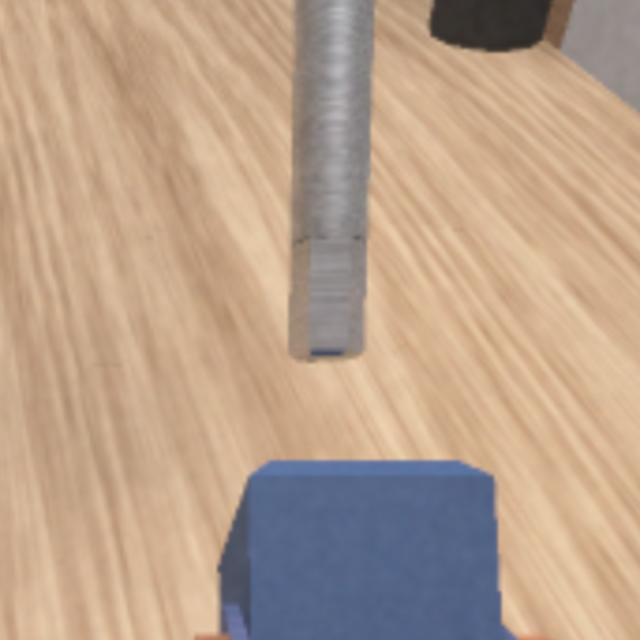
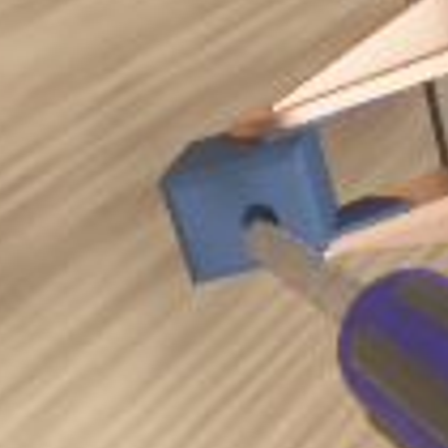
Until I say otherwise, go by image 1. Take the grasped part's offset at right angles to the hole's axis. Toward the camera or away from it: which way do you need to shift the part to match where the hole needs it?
Away
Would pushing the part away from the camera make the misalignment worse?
No
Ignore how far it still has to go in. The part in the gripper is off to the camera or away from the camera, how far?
To the camera, 2 mm.
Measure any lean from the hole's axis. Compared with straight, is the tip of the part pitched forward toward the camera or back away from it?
The tip is pitched back away from the camera.
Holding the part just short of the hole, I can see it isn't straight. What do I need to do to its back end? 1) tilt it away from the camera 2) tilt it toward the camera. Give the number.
1
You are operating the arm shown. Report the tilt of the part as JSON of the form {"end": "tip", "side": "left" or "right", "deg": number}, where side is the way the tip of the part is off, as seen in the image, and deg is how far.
{"end": "tip", "side": "left", "deg": 3}
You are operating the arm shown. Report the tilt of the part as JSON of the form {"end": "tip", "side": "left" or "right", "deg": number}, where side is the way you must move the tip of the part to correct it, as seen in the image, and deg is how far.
{"end": "tip", "side": "right", "deg": 3}
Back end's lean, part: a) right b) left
a
